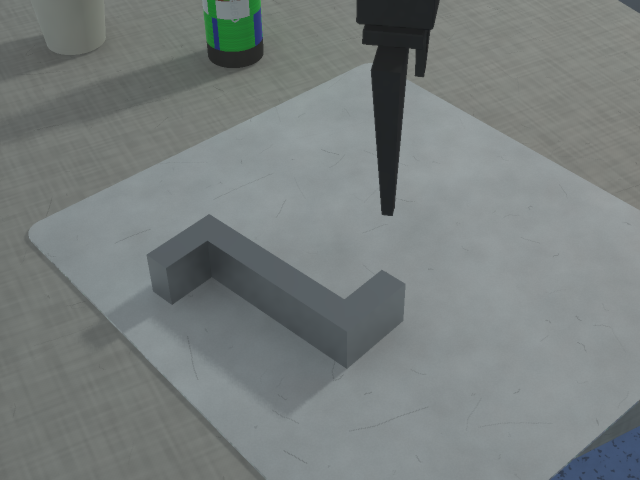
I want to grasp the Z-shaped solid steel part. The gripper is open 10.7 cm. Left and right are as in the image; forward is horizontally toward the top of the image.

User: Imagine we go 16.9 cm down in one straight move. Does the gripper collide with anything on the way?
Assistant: Yes
